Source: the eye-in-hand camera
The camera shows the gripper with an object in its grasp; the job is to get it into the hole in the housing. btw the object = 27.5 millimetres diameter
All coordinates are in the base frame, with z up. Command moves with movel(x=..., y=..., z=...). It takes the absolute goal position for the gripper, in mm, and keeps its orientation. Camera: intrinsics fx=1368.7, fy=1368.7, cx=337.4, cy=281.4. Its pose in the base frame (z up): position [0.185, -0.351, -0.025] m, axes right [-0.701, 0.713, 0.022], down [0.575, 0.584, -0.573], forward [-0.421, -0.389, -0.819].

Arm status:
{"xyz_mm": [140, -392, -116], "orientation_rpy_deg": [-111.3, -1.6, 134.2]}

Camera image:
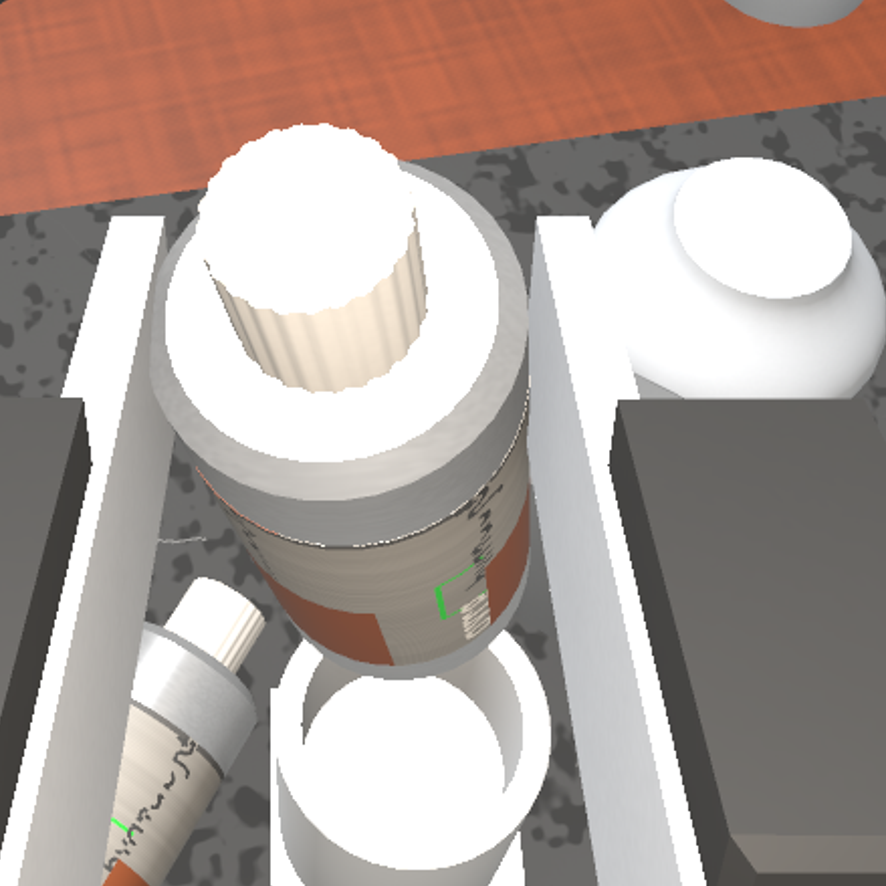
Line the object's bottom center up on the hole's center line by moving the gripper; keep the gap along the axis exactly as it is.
movel(x=142, y=-385, z=-116)
